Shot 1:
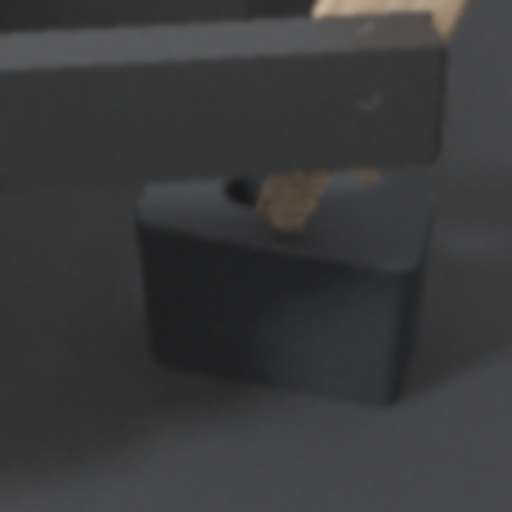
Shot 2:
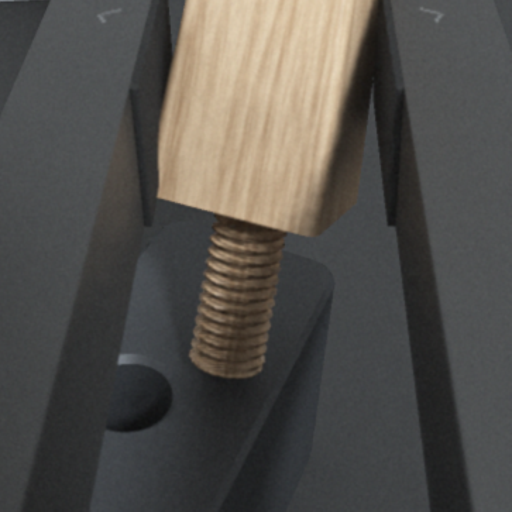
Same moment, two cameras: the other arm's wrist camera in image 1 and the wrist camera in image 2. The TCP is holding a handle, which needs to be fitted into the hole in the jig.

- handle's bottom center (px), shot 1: (280, 214)
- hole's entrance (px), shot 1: (254, 187)
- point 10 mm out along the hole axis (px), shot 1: (253, 143)
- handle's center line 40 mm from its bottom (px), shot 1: (372, 41)
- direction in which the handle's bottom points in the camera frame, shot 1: [-0.43, 0.57, 0.70]
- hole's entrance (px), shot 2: (128, 391)
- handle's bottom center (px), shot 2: (226, 362)
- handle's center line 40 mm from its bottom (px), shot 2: (278, 66)
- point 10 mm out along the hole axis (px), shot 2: (128, 334)
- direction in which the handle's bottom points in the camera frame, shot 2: [-0.17, 0.97, 0.15]
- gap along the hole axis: 0.0022 m
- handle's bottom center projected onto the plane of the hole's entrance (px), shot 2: (225, 374)
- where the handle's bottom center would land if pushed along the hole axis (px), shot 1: (280, 223)
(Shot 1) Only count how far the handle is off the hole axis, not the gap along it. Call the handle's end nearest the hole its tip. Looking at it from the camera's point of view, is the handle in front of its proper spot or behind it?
front
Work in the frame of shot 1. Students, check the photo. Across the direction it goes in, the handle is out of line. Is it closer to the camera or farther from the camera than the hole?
Closer
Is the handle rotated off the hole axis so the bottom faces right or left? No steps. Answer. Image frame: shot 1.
left
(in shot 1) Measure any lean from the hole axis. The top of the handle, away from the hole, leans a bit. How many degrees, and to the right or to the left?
22° to the right
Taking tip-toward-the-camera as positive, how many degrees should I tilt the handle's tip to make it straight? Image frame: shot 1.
4 degrees
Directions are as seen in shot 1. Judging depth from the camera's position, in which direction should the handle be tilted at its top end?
Away from the camera's position
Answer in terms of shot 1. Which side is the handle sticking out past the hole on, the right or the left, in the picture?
right
